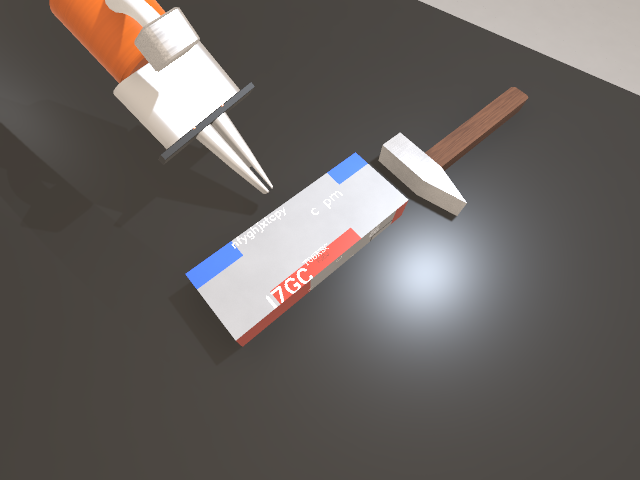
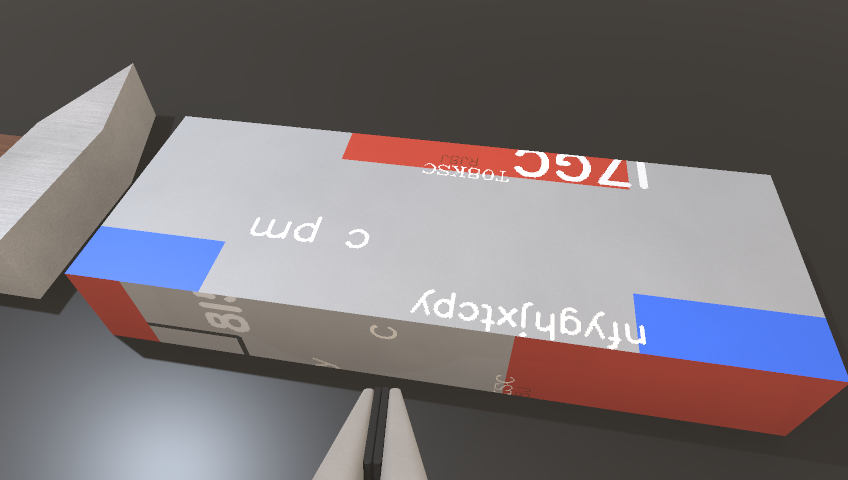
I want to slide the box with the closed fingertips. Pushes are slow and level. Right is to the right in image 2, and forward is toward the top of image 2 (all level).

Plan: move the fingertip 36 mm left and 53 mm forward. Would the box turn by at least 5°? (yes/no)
yes
